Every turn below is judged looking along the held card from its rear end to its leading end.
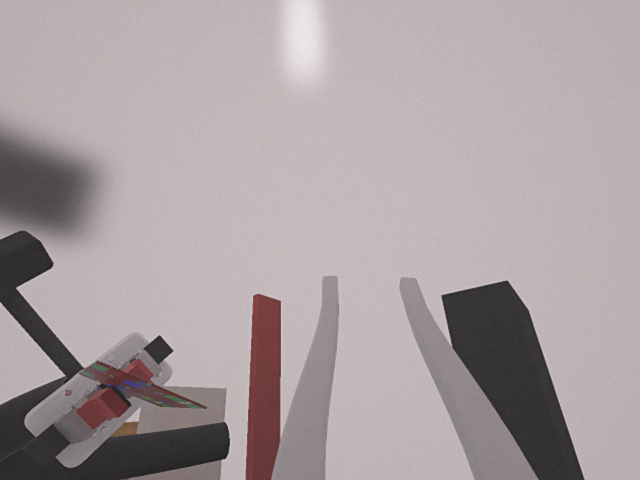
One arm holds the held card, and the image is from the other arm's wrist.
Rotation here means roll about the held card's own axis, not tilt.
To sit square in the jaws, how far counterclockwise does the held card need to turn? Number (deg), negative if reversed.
21
